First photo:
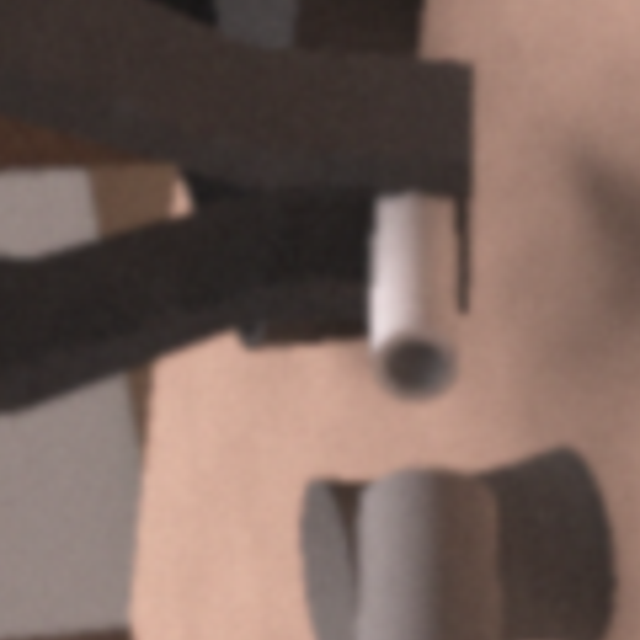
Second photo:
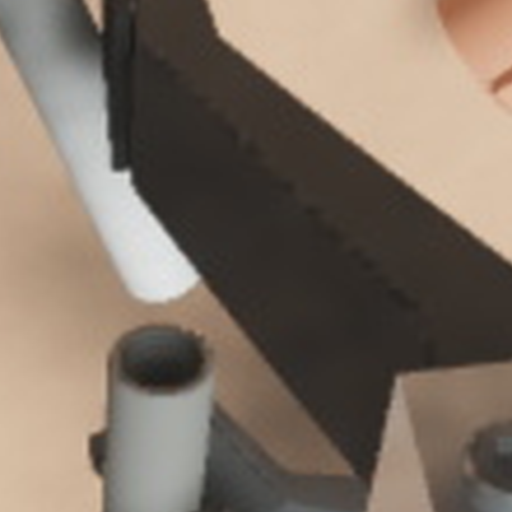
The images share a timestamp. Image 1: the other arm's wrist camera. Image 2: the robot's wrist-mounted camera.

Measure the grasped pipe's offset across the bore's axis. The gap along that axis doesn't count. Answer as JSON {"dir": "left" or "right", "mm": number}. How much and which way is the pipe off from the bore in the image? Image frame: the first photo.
{"dir": "left", "mm": 1}
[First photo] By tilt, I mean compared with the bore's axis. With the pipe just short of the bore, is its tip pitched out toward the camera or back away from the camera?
Out toward the camera
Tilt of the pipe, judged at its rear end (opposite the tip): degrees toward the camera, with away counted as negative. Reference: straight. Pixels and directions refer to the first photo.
-20.1°
